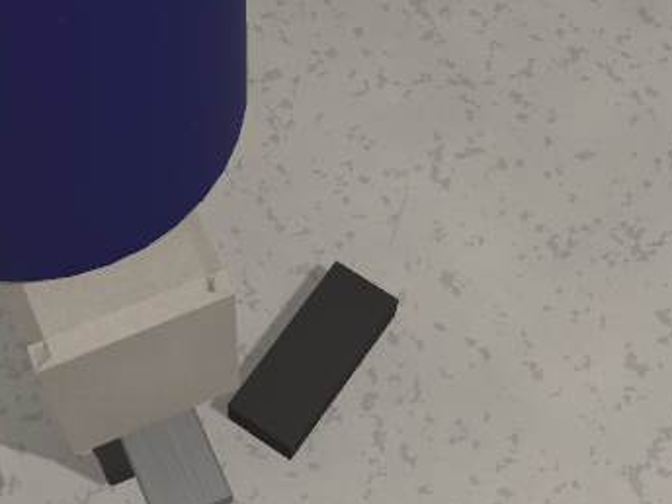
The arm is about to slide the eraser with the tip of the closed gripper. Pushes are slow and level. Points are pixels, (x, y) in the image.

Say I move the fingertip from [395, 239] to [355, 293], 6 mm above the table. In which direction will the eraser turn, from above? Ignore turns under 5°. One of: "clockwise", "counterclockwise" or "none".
none
